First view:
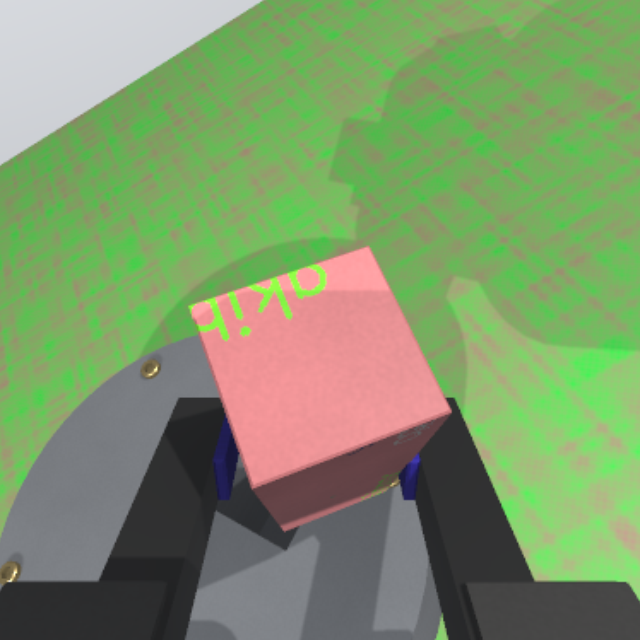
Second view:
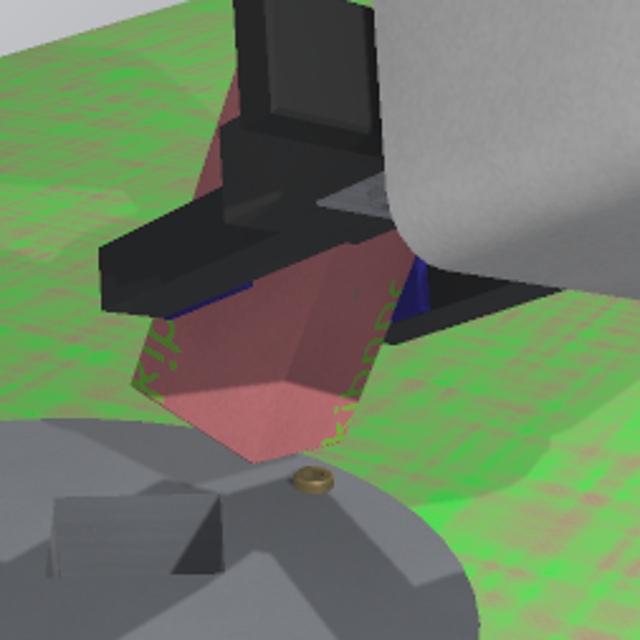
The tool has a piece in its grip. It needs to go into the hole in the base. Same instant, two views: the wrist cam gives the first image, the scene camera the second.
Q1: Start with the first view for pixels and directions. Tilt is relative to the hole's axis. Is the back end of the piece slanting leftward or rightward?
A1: It slants rightward.

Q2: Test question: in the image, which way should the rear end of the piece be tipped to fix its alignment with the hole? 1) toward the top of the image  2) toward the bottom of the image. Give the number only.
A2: 1

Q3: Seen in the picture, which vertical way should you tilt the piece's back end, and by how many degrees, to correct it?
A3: Up, 9°

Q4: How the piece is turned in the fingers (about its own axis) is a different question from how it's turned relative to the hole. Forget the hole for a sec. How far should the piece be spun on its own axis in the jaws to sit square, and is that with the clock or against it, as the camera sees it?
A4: 21 degrees with the clock

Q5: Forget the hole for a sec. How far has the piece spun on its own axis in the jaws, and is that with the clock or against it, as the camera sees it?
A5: 21 degrees against the clock

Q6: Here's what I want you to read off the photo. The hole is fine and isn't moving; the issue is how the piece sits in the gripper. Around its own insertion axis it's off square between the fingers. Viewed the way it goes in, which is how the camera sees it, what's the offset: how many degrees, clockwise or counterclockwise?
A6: 21 degrees counterclockwise

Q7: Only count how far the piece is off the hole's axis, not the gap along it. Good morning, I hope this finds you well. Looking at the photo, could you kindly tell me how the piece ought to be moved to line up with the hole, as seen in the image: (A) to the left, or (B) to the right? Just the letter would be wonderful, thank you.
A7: A

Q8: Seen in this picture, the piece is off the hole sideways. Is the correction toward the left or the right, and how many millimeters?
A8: Toward the left, 18 mm
